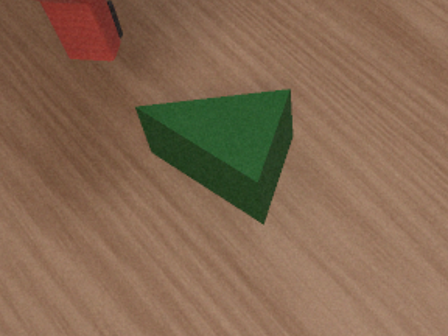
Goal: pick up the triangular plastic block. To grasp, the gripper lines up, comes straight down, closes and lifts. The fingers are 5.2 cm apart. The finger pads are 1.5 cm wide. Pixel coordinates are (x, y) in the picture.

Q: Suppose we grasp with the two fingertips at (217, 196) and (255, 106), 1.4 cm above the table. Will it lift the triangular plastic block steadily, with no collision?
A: Yes.
